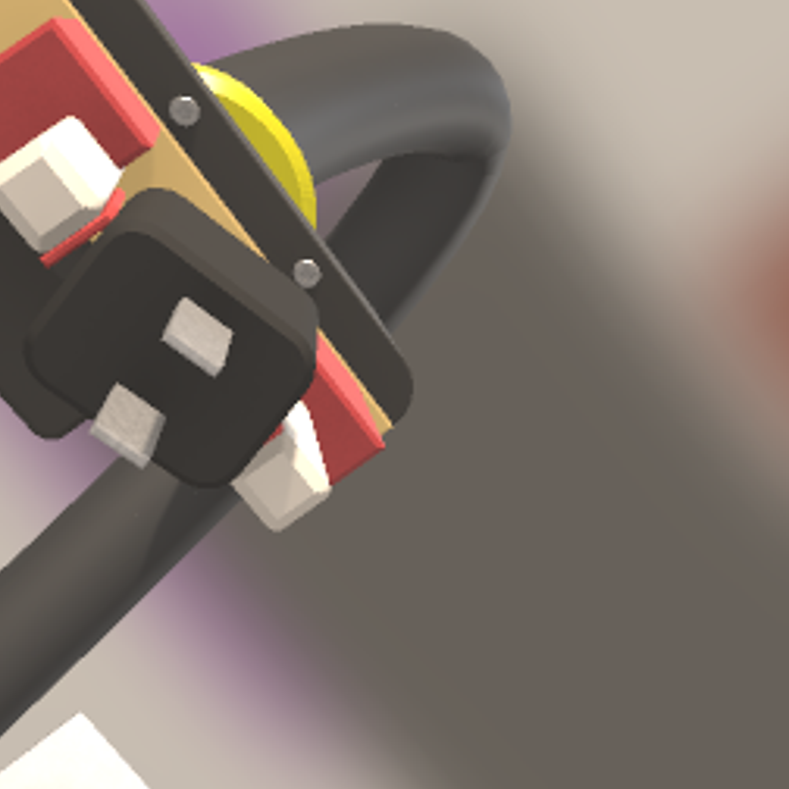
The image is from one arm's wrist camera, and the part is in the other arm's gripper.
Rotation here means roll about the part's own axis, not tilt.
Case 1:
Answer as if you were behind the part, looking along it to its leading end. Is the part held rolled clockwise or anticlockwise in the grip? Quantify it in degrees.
Clockwise, 16°
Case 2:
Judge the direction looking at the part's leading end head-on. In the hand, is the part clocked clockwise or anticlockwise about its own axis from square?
Anticlockwise
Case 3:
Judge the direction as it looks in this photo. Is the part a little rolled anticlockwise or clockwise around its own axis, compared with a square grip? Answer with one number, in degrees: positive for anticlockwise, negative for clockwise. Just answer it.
16
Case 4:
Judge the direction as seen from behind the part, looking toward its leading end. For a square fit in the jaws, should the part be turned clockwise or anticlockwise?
Anticlockwise
